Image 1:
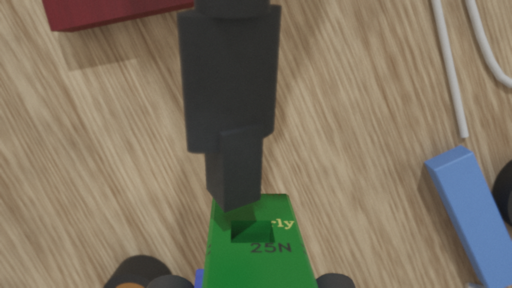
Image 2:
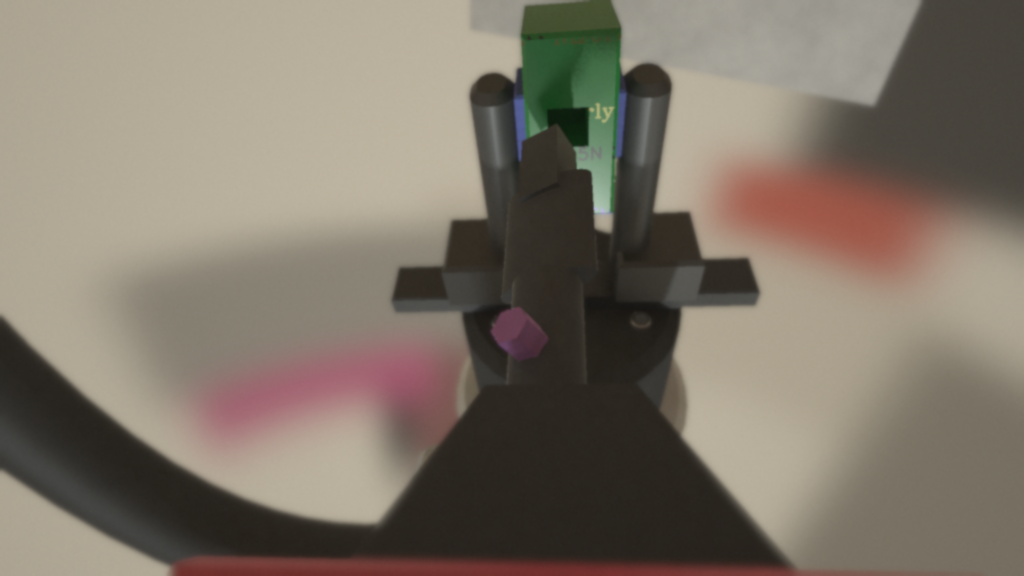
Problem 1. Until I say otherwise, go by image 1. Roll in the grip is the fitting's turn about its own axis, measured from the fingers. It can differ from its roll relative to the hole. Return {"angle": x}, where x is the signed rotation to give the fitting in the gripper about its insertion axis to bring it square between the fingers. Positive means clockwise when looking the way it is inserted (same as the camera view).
{"angle": 28}
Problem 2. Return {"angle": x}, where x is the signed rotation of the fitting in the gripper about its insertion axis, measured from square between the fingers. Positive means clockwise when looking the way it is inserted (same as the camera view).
{"angle": -28}
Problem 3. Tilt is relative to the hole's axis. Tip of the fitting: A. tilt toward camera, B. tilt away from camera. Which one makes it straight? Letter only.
A
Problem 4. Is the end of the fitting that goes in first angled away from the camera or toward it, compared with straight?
away
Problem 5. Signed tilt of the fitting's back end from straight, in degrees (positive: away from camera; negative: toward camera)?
-13°
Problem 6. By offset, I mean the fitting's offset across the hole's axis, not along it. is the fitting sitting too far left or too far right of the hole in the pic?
too far left
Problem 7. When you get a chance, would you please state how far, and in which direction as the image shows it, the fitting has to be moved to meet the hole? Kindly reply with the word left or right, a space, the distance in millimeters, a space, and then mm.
right 3 mm
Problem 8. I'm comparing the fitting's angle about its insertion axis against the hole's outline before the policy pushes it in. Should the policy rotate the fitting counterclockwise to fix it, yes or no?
No.
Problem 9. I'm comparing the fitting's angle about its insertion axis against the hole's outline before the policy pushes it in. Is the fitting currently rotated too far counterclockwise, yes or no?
Yes.
